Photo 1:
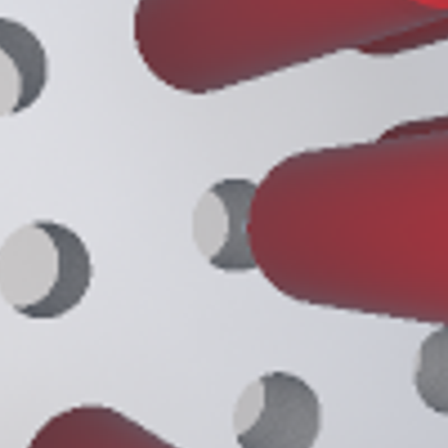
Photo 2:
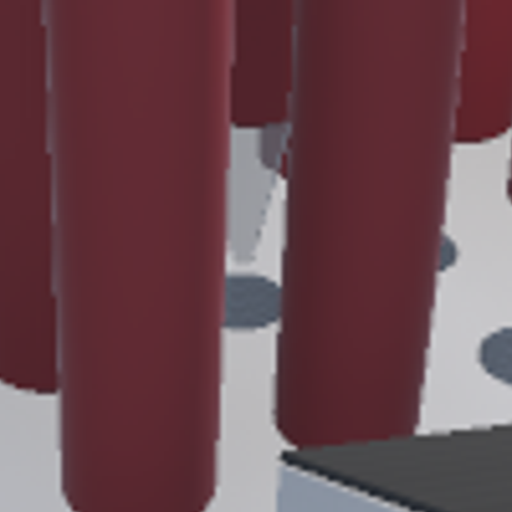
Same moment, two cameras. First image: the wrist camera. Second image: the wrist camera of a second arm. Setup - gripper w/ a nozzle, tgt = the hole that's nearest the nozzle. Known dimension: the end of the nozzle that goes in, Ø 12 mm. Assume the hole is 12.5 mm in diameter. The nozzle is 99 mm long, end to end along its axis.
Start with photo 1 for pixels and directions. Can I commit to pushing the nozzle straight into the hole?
Yes. It's lined up and straight, so slide it straight in.
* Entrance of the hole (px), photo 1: (236, 225)
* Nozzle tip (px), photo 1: (251, 226)
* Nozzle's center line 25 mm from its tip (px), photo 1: (322, 226)
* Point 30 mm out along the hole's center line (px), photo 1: (317, 226)
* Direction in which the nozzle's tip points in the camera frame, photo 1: [-0.26, 0.03, 0.96]
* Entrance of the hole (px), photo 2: (240, 300)
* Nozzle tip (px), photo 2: (243, 258)
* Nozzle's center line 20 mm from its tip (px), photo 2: (247, 122)
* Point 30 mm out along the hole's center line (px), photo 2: (248, 97)
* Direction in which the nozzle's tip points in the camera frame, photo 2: [0.07, 0.89, 0.46]
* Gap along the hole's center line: 6.5 mm
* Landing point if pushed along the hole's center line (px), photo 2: (241, 300)
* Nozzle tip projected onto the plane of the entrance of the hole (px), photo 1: (235, 225)
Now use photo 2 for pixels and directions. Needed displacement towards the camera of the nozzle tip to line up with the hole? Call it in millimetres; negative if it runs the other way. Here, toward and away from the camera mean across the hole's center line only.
+0.1
